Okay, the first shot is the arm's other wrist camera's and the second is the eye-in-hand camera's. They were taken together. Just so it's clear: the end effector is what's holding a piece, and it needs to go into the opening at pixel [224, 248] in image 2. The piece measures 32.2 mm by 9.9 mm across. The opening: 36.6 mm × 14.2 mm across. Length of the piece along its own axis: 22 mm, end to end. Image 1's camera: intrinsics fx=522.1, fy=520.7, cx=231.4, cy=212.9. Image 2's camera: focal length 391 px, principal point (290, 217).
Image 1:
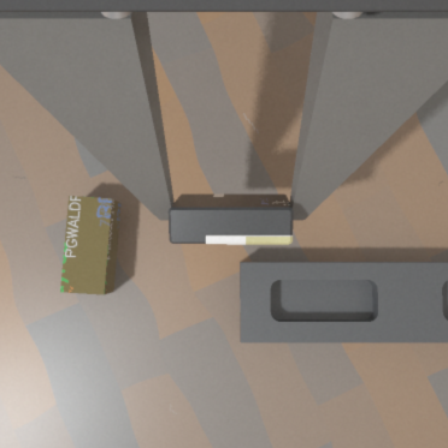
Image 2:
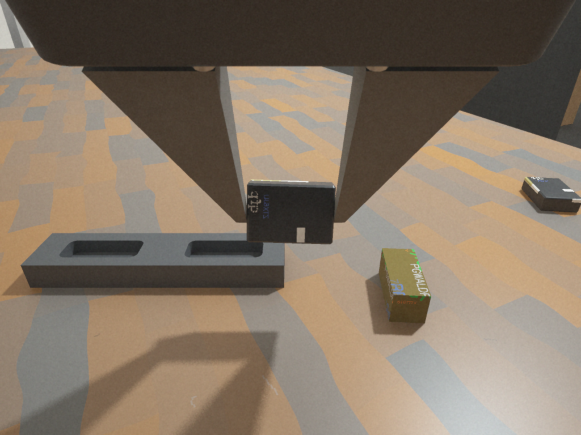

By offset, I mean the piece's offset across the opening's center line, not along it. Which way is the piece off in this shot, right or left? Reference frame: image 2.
It's off to the right.
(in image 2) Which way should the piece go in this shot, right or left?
It should go left.
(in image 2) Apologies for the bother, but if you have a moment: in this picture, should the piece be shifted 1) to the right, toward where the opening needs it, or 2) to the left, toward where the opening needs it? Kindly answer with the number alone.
2
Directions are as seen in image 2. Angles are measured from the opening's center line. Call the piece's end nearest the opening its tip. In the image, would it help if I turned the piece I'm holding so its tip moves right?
Yes
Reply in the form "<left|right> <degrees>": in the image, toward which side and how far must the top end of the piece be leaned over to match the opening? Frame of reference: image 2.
left 4
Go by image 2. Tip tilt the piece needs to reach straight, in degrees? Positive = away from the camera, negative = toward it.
+16°
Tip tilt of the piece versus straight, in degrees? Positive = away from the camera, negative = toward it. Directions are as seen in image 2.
-16°
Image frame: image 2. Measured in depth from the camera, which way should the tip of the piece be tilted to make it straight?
Away from the camera
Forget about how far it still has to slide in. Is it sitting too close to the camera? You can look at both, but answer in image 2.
Yes
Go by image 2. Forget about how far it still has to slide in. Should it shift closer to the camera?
No
